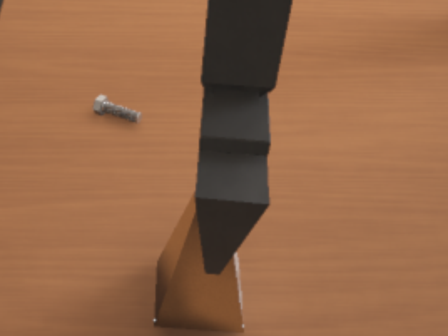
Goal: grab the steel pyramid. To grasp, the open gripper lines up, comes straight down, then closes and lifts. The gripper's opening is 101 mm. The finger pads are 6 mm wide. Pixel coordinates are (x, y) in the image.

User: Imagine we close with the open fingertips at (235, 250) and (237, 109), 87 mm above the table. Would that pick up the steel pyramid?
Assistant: No
